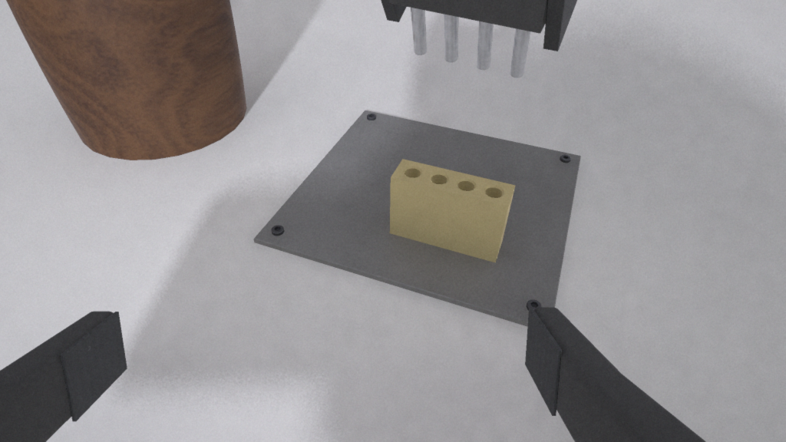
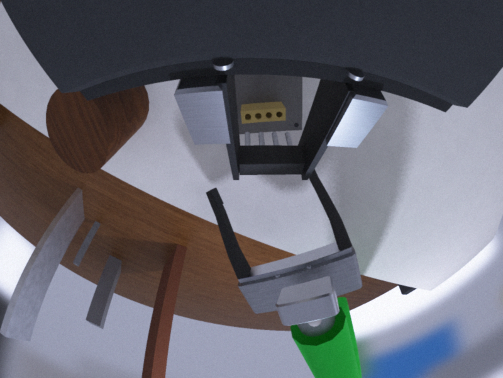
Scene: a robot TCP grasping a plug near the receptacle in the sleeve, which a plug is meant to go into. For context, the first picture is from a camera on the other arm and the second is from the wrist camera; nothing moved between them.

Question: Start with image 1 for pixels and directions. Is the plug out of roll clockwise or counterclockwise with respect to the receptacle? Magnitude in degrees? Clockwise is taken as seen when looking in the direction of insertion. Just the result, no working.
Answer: Clockwise, 5°

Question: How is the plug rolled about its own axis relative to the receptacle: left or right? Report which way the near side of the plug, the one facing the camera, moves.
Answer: Left

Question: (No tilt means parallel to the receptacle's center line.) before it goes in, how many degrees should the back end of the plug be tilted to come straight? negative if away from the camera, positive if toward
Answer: -17°

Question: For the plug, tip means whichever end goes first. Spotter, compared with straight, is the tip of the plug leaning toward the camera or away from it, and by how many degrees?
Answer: Away from the camera, 17°

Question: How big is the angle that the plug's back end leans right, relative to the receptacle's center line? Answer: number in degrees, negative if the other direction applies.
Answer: -4

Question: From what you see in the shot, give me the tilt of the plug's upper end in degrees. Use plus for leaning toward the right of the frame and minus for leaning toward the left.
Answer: -4°

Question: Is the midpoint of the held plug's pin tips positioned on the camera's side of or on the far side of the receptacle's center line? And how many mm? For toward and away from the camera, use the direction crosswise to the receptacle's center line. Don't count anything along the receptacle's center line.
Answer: 0 mm
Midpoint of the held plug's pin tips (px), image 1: [467, 61]
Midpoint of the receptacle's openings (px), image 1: [452, 181]
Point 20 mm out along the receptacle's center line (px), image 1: [460, 119]
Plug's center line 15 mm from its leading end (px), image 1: [469, 4]
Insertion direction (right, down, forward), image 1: [-0.02, 0.74, 0.67]
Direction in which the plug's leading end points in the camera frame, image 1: [0.10, 0.53, 0.84]
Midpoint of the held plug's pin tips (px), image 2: [267, 133]
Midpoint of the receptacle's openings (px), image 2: [263, 115]
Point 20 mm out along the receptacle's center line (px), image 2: [265, 124]
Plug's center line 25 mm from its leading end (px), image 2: [271, 165]
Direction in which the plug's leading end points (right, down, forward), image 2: [-0.03, -0.83, 0.56]
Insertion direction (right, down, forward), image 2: [-0.01, -0.63, 0.78]
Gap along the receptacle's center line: 36 mm
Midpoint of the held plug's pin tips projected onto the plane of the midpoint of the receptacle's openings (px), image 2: [263, 116]
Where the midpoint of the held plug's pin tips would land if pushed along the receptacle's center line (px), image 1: [452, 181]
